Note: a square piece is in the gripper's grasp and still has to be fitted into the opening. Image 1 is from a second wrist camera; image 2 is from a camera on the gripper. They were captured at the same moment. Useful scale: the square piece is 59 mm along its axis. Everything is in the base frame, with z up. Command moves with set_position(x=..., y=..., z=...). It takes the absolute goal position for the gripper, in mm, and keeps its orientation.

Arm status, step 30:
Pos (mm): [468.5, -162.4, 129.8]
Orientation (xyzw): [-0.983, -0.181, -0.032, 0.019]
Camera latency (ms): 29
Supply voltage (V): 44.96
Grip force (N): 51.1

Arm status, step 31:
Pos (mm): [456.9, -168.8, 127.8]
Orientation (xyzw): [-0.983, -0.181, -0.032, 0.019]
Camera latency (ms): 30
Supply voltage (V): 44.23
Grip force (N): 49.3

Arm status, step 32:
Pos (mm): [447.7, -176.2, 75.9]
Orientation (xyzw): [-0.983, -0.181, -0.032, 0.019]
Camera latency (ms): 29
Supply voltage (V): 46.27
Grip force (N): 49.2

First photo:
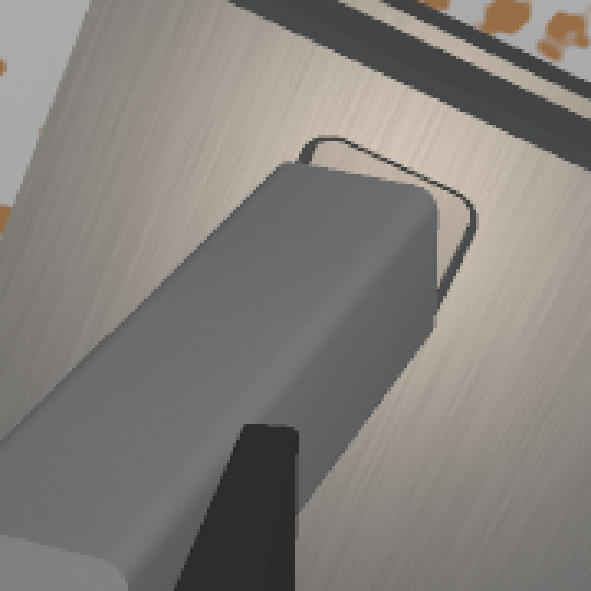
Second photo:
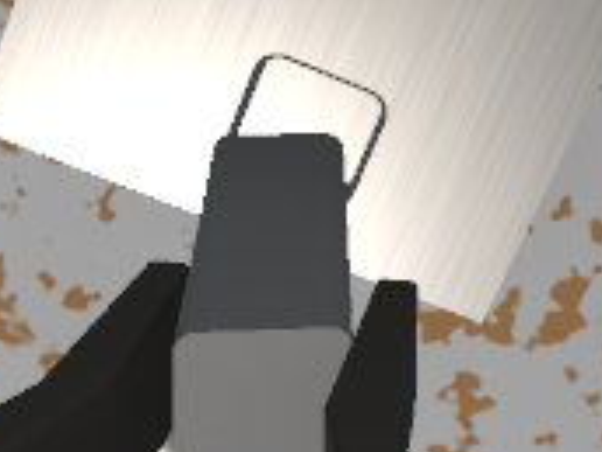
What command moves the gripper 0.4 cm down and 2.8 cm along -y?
set_position(x=447.7, y=-204.2, z=71.9)
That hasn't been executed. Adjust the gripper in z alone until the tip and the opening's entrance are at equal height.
set_position(x=447.7, y=-176.2, z=64.9)
